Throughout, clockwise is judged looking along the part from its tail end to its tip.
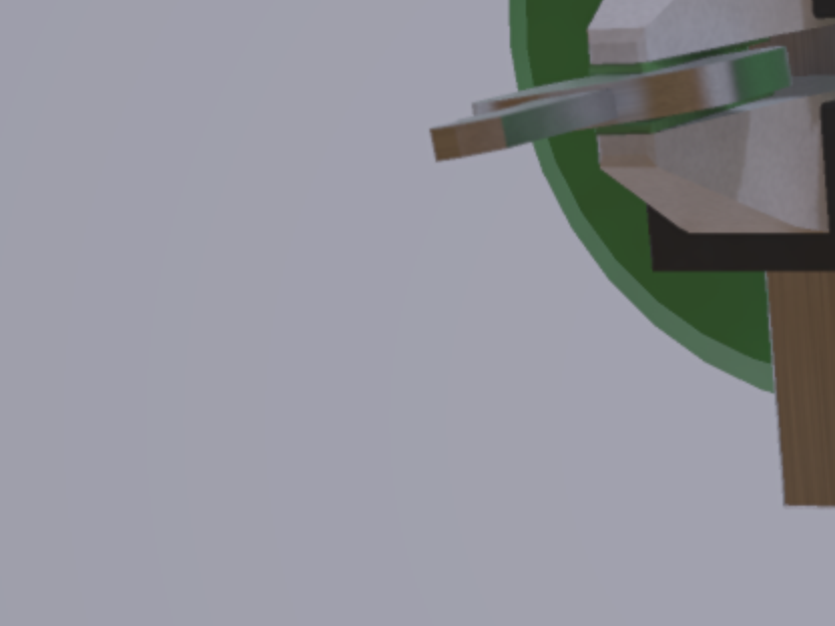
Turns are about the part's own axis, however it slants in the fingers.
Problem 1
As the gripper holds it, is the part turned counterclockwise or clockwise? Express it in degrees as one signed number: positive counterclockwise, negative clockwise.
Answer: -7
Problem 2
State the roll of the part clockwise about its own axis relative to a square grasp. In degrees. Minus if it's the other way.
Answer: 7
